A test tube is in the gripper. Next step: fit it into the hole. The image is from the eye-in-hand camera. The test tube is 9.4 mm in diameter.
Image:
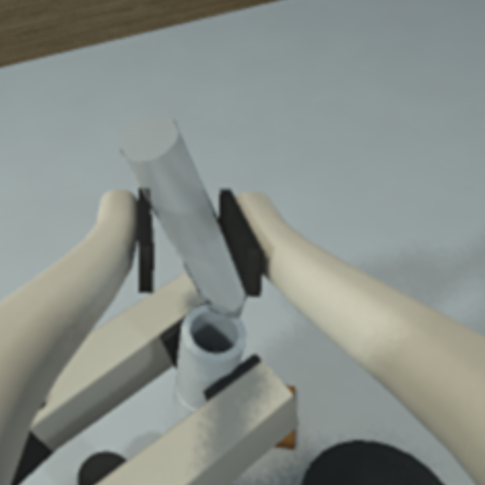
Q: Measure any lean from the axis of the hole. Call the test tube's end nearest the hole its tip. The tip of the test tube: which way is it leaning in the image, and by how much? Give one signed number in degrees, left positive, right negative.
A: -20°
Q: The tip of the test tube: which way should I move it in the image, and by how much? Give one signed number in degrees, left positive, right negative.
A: 20°
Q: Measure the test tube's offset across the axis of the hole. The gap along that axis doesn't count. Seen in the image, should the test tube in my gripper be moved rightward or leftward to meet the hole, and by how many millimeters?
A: Leftward, 3.5 mm
